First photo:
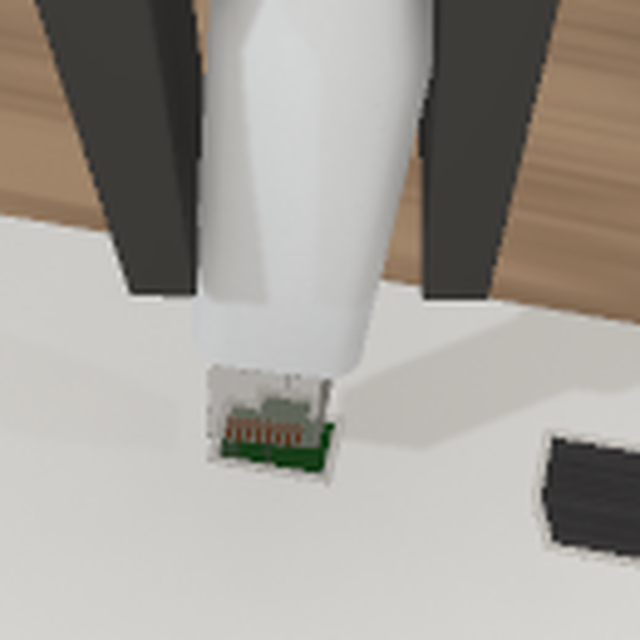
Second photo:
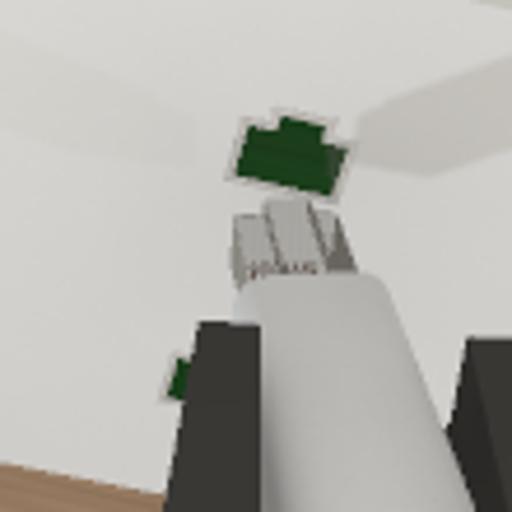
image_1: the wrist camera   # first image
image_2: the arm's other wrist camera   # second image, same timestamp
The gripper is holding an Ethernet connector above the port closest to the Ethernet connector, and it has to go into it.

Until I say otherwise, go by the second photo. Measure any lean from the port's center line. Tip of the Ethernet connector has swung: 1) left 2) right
1

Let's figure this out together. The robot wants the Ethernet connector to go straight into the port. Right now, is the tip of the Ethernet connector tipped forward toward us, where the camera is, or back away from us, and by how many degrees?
Forward toward us, 2 degrees.

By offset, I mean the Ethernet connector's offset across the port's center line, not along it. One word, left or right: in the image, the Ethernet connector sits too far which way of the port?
left

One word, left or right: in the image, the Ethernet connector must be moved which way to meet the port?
right

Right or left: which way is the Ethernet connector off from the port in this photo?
It's off to the left.

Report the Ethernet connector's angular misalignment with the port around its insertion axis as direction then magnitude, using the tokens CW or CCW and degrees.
CCW 11

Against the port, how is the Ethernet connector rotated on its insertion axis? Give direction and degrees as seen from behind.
Anticlockwise 11°

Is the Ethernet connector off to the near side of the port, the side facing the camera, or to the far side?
far

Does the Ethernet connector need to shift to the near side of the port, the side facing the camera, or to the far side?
near
